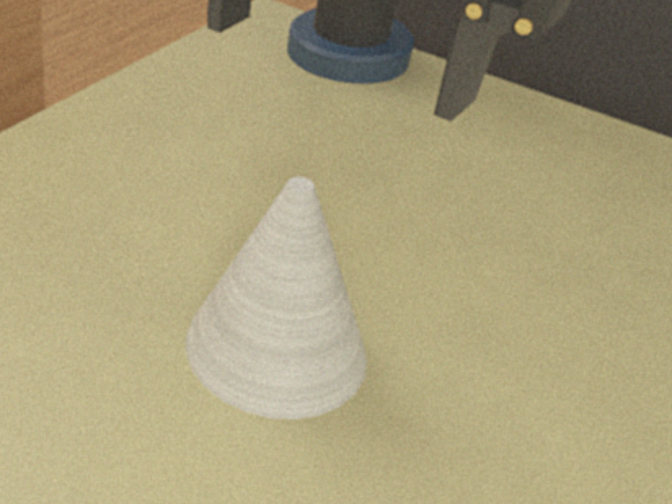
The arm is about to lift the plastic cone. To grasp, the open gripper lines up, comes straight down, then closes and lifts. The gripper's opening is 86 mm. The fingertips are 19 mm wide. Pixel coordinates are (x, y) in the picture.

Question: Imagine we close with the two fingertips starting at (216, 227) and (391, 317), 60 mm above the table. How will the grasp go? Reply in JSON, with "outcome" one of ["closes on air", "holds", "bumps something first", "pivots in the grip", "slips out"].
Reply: {"outcome": "holds"}
